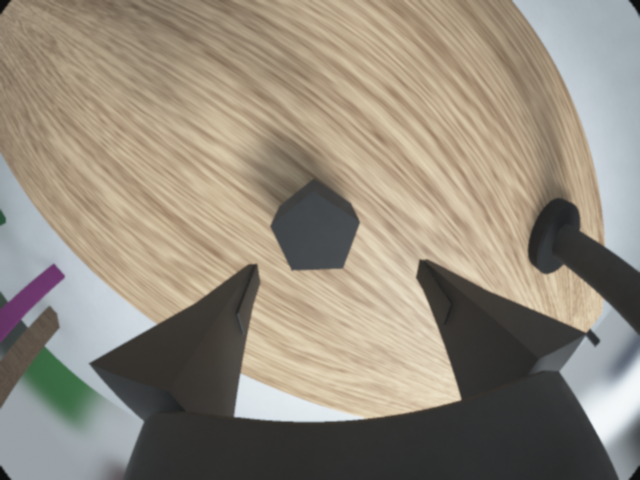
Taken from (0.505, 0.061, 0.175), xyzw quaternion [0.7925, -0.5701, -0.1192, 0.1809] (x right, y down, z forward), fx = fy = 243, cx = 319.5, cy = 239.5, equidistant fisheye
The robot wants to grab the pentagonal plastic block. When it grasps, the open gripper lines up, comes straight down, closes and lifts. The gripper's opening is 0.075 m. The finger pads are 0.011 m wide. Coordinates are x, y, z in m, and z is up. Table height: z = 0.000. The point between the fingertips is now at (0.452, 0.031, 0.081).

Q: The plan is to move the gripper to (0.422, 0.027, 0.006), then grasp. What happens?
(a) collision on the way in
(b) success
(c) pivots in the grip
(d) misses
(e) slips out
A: b

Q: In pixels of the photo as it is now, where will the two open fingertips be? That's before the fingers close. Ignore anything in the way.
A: (276, 252) and (370, 250)

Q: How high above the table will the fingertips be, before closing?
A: 0.006 m
